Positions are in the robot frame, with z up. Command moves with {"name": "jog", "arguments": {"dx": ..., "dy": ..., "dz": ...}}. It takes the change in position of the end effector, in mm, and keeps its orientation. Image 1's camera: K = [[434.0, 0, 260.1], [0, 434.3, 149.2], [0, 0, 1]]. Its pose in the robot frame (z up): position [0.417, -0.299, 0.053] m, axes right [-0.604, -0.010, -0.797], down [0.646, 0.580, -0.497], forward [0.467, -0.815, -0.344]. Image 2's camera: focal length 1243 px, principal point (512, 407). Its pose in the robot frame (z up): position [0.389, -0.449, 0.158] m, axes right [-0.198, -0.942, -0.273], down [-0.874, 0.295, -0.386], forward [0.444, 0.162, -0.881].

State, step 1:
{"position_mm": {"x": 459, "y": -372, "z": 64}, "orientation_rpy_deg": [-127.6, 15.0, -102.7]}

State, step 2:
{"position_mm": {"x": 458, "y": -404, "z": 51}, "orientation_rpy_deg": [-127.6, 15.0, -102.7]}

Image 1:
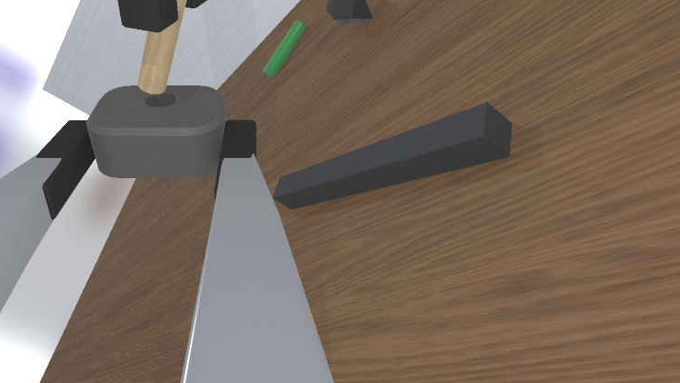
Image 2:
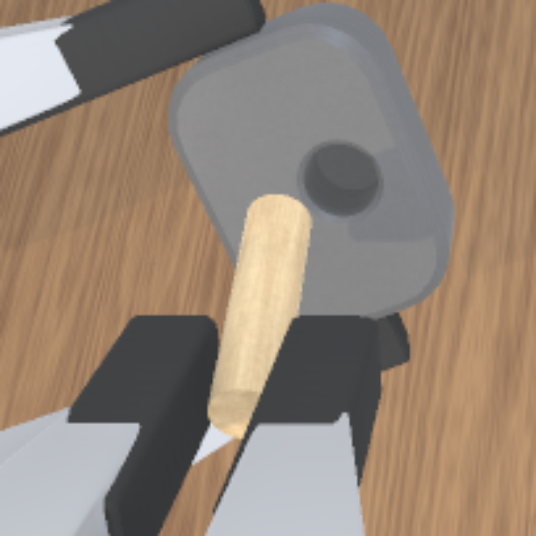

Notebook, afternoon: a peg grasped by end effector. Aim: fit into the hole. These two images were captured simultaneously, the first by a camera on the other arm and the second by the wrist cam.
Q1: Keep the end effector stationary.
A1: {"name": "jog", "arguments": {"dx": 0, "dy": 0, "dz": 0}}
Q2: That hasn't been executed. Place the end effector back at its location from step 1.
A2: {"name": "jog", "arguments": {"dx": 1, "dy": 32, "dz": 13}}
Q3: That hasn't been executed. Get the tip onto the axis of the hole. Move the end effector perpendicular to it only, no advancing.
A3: {"name": "jog", "arguments": {"dx": 0, "dy": -7, "dz": 0}}
